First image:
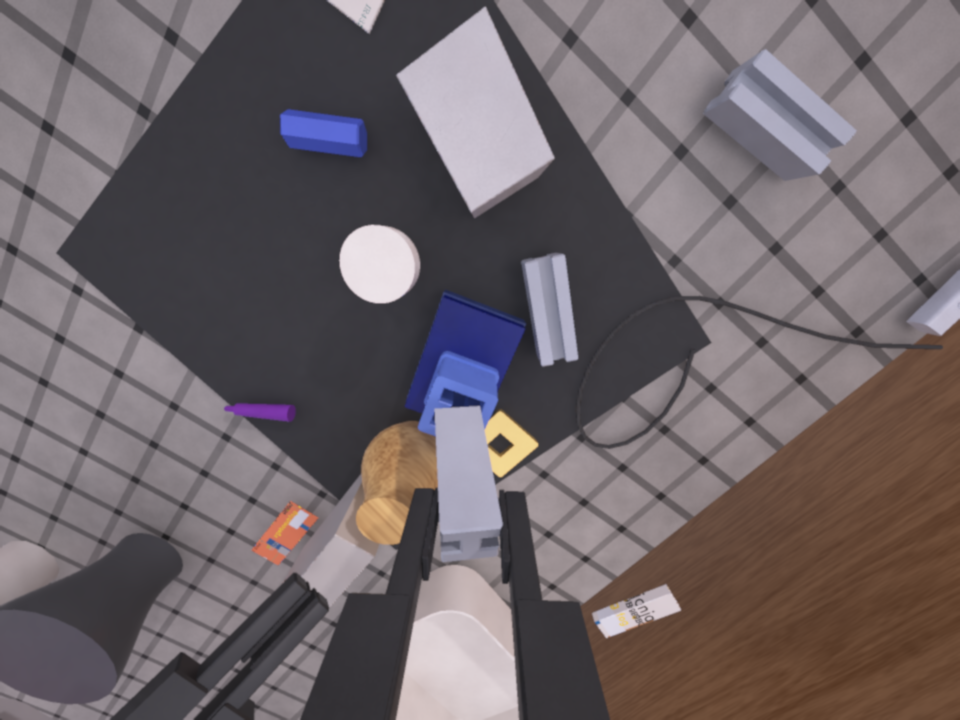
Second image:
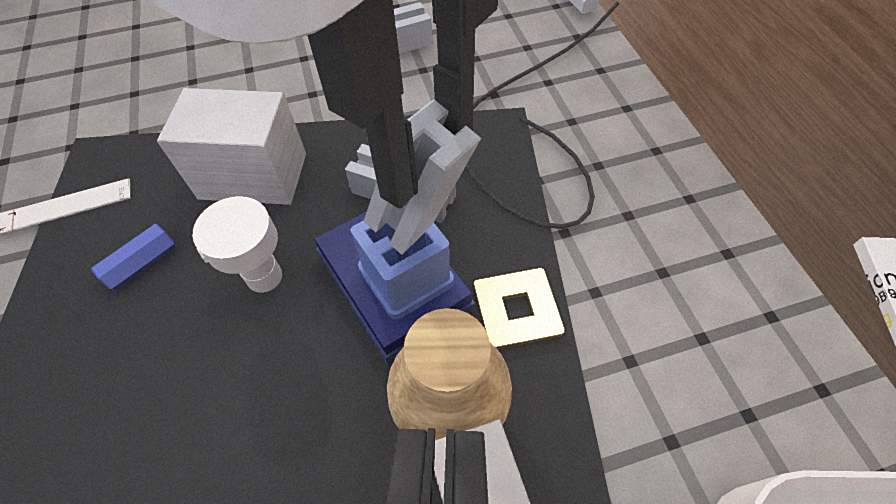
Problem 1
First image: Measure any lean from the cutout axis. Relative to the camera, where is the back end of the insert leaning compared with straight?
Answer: Away from the camera
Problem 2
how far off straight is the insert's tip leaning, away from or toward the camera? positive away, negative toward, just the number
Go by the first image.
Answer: -16°
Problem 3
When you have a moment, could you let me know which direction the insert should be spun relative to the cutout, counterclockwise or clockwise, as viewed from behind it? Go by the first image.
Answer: Clockwise
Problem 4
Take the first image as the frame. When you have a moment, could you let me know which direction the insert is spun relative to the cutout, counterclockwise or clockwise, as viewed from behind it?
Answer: Counterclockwise
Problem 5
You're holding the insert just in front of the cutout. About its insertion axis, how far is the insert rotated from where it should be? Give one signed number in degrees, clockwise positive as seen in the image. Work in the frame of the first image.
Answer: -20°
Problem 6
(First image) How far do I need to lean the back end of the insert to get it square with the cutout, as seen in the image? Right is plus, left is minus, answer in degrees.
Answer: -11°
